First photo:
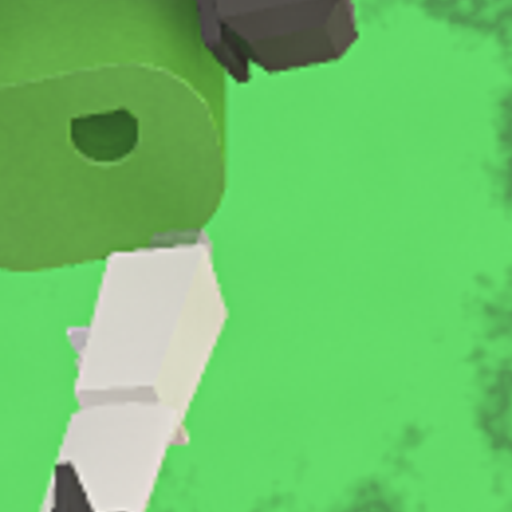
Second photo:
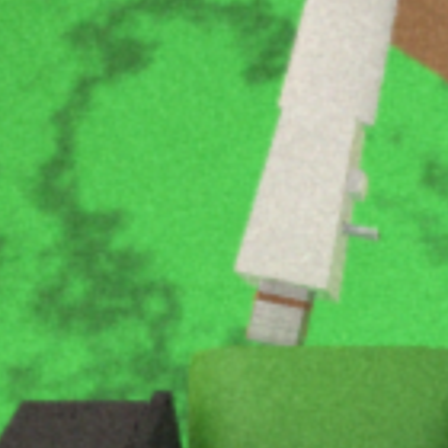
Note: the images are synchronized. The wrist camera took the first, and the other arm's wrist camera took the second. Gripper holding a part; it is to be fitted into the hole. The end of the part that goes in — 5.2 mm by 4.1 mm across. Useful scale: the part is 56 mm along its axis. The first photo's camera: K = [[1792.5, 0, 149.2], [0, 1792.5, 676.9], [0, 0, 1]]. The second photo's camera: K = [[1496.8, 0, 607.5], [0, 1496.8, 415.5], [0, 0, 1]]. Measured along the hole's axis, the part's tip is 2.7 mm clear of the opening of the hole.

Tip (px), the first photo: (182, 244)
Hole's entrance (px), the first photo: (104, 134)
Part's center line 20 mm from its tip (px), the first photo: (128, 402)
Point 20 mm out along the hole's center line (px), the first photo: (92, 285)
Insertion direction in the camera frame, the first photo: [0.03, -0.76, 0.65]
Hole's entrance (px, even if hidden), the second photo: (298, 356)
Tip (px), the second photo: (274, 345)
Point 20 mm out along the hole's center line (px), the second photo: (304, 124)
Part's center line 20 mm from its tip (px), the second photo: (322, 133)
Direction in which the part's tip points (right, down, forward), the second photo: [-0.20, 0.98, -0.10]
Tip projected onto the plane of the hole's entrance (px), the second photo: (273, 374)
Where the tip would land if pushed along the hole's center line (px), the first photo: (182, 225)
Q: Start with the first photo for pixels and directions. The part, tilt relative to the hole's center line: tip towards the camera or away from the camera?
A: Towards
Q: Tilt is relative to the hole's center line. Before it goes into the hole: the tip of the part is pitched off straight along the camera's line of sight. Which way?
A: Toward the lens
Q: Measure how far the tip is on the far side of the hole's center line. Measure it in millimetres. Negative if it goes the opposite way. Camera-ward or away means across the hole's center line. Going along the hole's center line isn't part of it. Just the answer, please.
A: 8.4
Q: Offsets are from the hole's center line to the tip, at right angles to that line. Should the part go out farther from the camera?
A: No
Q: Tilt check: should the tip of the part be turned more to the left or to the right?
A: left
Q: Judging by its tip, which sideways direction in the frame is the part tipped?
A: Right
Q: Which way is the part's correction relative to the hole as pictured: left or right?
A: Left
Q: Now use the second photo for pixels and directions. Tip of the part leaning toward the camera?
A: No
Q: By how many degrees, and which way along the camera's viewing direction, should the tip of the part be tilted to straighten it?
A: 3° toward the camera
